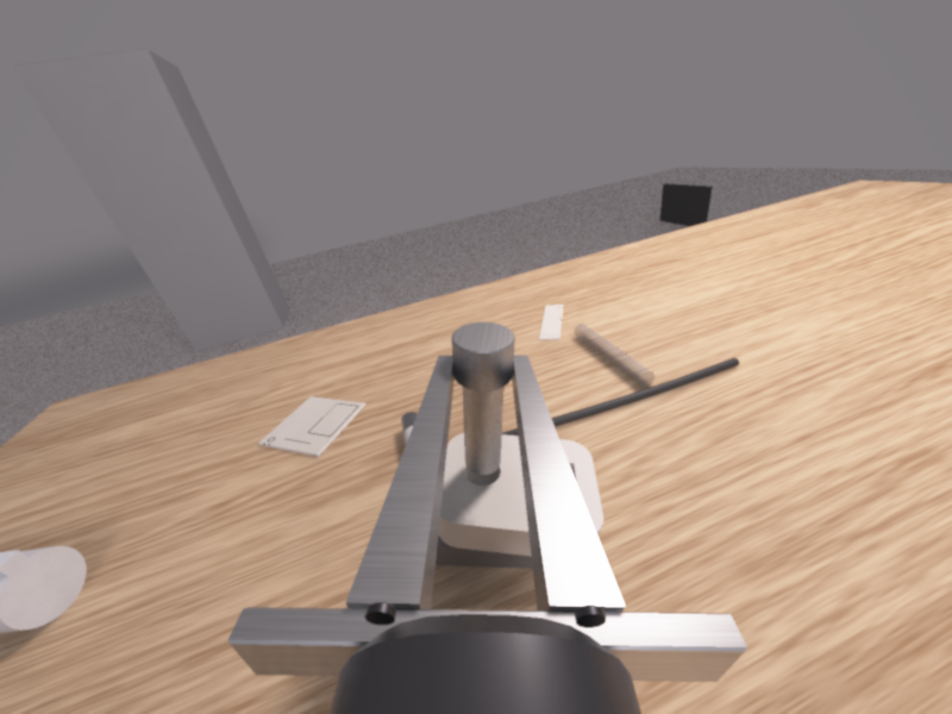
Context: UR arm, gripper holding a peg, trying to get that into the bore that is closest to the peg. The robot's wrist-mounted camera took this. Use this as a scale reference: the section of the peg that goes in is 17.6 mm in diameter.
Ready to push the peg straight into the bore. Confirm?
Yes. It's lined up and straight, so guide it straight in.

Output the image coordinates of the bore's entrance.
[482, 470]

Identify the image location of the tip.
[482, 460]

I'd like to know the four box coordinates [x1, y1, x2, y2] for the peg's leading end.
[464, 447, 500, 475]

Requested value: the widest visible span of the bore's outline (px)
36 px

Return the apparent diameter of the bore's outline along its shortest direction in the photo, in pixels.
29 px

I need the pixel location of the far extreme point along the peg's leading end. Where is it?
[482, 447]

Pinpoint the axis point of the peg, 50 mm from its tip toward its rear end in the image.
[483, 377]

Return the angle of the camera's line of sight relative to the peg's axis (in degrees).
42°

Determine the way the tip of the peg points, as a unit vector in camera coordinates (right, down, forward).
[0.01, 0.84, 0.54]

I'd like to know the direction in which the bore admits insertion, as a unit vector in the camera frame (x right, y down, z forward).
[0.01, 0.85, 0.53]

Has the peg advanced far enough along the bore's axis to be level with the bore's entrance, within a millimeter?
no

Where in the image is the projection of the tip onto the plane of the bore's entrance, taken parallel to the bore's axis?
[482, 471]

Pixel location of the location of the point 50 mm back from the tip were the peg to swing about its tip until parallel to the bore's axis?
[483, 377]

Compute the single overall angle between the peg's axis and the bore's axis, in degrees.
0°
